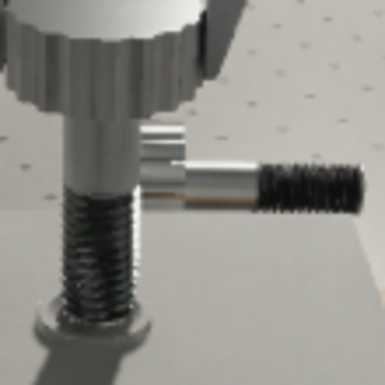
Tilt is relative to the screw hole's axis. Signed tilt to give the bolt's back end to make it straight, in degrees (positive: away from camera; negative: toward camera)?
+2°
